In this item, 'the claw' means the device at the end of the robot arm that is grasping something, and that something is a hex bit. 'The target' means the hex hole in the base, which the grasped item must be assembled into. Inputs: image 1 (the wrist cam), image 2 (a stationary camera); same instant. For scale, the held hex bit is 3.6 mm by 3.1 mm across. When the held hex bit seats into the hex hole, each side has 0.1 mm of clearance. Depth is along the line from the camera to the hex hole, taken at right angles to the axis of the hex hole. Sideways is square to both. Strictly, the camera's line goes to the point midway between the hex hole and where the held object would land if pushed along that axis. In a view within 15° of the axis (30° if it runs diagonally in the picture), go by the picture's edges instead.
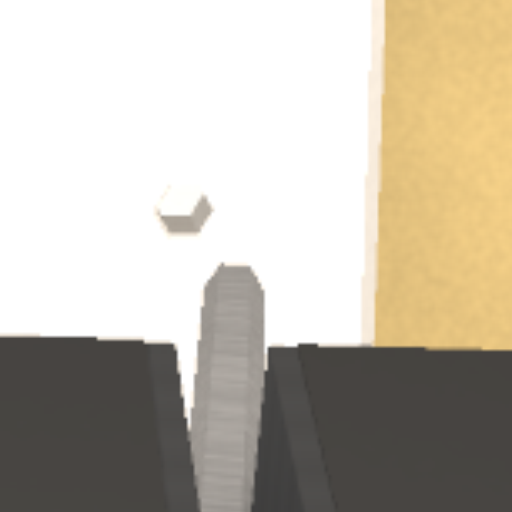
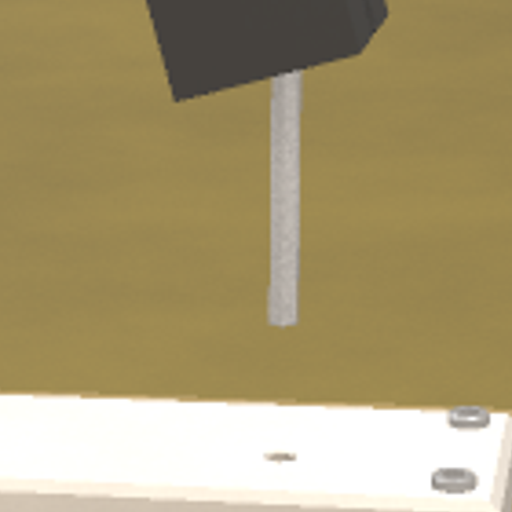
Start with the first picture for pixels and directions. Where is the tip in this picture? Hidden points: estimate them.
x=234, y=288
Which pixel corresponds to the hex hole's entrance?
x=185, y=211
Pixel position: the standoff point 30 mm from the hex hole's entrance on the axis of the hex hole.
x=270, y=381
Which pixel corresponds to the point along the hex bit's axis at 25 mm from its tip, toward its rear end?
x=223, y=471
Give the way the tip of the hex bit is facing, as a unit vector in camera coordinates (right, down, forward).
[0.20, -0.18, 0.96]
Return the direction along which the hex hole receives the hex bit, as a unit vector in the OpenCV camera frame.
[0.01, -0.16, 0.99]
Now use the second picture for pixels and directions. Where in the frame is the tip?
x=283, y=325
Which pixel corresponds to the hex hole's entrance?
x=280, y=455
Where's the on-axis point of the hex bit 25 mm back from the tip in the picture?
x=286, y=112
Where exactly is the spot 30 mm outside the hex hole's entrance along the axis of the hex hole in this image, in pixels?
x=281, y=213
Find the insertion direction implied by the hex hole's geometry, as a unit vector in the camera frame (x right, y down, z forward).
[0.08, 0.94, 0.32]
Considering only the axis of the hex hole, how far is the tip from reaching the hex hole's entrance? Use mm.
16.5 mm
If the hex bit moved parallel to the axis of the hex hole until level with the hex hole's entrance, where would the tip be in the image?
x=283, y=457
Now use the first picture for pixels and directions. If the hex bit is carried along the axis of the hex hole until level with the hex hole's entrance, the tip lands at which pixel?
x=191, y=205
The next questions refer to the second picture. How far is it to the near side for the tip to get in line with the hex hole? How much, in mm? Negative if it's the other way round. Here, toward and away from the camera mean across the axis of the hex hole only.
-0.5
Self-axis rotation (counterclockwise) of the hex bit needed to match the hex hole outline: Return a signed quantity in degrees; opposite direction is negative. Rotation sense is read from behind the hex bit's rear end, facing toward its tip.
1.2
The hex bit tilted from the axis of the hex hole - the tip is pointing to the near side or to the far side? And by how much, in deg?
Near side, 11.0 deg
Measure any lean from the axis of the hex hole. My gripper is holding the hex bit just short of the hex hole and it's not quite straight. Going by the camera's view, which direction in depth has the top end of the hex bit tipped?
Away from the camera
